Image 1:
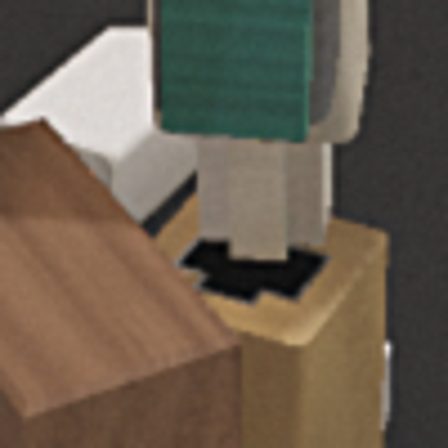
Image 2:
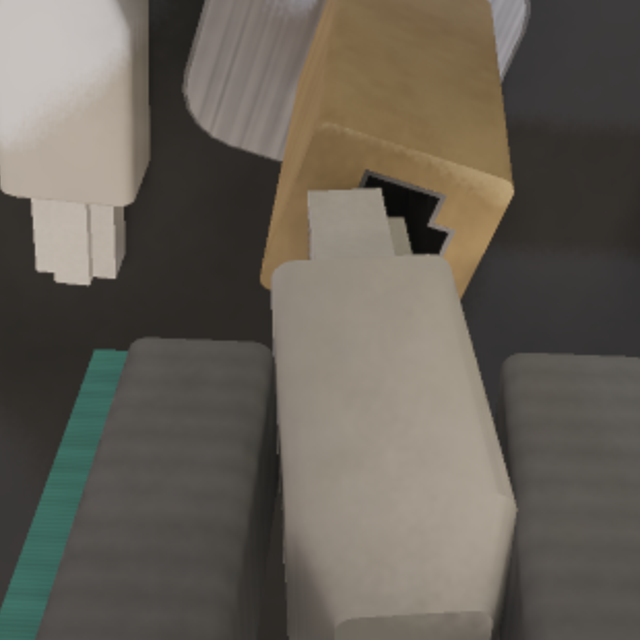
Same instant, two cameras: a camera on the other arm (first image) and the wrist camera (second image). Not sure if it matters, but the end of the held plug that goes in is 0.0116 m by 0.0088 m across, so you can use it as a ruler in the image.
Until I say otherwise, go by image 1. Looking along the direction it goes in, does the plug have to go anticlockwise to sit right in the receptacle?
No

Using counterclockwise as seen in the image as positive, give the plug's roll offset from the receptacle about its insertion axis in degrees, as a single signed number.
19

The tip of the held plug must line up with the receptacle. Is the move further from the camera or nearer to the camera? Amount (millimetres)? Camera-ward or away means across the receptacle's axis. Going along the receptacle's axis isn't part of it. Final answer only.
3.4 mm nearer

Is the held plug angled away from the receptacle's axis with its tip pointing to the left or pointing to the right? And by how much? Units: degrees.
2 deg right

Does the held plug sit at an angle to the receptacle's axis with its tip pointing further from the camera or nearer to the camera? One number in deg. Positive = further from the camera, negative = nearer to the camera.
8
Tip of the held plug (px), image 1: [266, 219]
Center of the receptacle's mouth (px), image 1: [252, 261]
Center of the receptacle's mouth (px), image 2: [382, 236]
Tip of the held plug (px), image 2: [343, 240]
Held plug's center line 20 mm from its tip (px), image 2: [365, 384]
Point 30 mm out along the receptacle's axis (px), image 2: [370, 462]
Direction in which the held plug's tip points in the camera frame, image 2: [-0.07, -0.57, 0.82]
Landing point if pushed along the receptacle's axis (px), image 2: [345, 227]
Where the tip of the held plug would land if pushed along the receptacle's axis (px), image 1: [266, 240]
